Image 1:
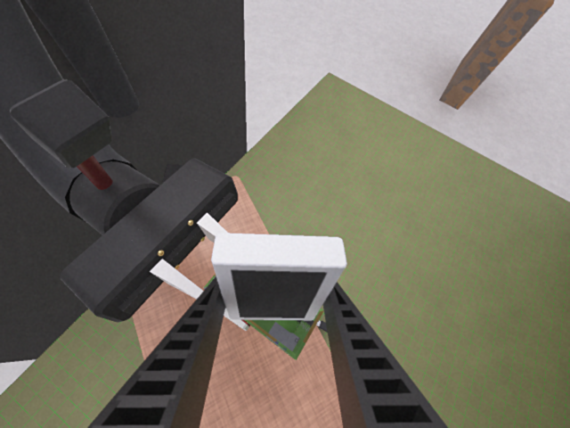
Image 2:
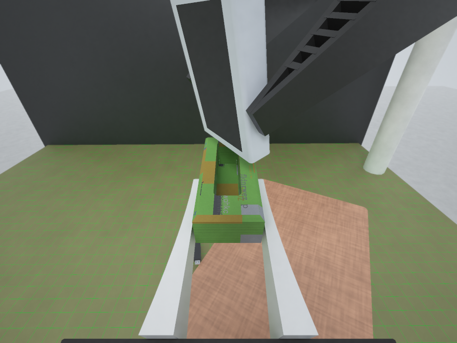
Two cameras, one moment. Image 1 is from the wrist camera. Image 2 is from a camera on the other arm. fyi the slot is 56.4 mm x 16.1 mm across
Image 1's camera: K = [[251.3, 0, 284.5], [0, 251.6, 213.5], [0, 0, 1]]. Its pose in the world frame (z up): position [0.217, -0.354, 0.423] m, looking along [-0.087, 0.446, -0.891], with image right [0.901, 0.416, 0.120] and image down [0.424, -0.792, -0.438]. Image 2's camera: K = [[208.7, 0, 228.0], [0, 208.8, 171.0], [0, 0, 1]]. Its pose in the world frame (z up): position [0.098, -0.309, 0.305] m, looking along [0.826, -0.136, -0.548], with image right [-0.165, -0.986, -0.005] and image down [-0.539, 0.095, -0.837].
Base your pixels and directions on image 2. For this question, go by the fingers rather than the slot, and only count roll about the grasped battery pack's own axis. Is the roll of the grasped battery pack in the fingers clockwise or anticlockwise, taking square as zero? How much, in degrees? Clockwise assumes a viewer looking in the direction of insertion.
0°

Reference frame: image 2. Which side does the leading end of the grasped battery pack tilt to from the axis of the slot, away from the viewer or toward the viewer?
Away

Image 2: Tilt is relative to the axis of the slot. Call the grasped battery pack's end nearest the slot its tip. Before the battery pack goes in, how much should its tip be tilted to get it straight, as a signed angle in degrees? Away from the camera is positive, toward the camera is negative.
-2°

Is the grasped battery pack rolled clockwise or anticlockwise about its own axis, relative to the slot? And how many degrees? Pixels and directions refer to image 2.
34° anticlockwise

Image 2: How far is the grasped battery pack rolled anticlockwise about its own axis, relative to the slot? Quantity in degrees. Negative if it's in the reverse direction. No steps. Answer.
34

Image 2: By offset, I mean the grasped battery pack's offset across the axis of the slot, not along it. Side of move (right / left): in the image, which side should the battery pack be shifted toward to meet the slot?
Left

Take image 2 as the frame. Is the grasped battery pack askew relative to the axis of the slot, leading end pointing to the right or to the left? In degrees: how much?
9° right

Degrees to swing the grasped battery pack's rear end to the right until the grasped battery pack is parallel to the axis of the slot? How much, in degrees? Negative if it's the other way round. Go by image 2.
9

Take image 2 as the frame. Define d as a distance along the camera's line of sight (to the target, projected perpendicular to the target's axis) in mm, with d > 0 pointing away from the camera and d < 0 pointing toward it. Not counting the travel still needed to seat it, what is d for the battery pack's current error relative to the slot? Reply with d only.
8.1

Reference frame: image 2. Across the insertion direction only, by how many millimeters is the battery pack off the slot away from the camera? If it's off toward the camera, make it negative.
+8.1 mm

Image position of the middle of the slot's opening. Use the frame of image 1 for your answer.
x=266, y=300

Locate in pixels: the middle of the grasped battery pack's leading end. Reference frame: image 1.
x=272, y=308

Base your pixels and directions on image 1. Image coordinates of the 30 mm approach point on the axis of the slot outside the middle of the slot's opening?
x=264, y=290

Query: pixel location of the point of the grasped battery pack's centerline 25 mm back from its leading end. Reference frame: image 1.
x=274, y=294

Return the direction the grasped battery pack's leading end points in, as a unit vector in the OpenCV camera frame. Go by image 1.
[-0.08, 0.61, 0.78]

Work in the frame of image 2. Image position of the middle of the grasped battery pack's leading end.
x=233, y=140

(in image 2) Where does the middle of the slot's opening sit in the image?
x=227, y=164

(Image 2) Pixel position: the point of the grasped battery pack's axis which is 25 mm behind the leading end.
x=227, y=104

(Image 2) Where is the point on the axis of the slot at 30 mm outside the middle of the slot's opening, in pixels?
x=227, y=123

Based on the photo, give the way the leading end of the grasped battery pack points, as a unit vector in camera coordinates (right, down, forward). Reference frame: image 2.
[0.16, 0.74, 0.65]

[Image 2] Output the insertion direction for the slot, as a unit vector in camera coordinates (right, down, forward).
[0.00, 0.77, 0.64]

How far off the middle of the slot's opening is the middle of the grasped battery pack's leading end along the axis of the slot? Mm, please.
13.7 mm

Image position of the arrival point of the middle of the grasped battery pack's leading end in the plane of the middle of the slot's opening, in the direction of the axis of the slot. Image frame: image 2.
x=233, y=157

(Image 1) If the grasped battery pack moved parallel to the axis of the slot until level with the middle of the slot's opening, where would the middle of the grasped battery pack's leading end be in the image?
x=272, y=311
